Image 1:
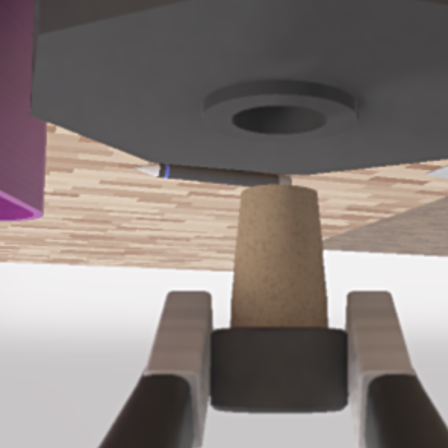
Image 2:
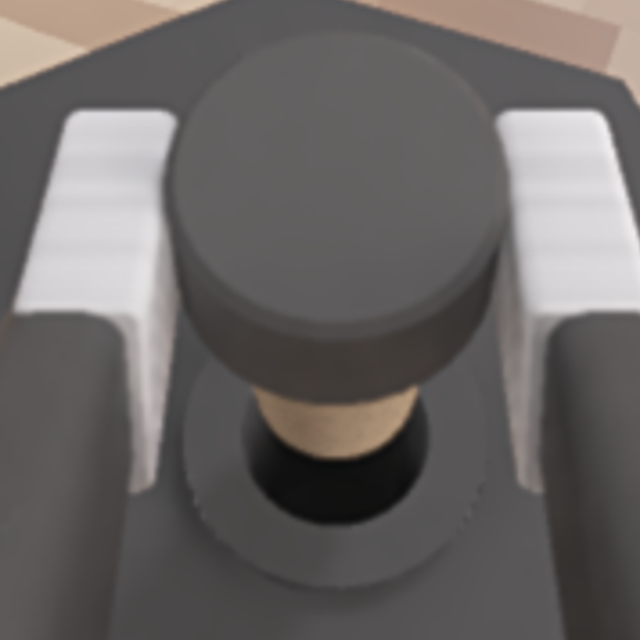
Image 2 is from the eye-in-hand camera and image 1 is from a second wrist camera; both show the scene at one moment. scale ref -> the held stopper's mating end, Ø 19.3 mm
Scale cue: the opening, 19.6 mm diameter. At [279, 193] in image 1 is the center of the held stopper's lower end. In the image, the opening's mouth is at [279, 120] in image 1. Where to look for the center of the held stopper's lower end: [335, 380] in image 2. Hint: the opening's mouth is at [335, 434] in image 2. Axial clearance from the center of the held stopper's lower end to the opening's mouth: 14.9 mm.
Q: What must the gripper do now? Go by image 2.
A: It's lined up and straight, so push it straight in.
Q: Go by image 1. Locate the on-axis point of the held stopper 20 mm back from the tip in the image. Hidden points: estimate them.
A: [279, 292]
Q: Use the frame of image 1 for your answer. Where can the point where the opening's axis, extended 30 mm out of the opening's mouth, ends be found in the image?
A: [279, 267]
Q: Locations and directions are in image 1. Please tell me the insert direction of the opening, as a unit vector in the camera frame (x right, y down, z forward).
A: [0.00, -0.99, 0.12]
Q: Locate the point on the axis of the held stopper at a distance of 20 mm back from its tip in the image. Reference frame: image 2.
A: [335, 294]
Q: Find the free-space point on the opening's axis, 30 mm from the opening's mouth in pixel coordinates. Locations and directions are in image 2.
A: [335, 317]
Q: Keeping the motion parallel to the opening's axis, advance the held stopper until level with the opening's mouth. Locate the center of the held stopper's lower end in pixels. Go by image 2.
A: [335, 434]
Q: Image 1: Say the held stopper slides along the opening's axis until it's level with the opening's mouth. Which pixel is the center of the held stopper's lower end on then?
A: [279, 120]
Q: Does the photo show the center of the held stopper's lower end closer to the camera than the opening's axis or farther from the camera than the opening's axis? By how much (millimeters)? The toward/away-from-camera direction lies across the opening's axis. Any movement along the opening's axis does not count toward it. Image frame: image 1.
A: 0.0 mm
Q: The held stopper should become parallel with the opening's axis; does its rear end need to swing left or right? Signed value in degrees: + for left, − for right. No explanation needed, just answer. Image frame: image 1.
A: 0
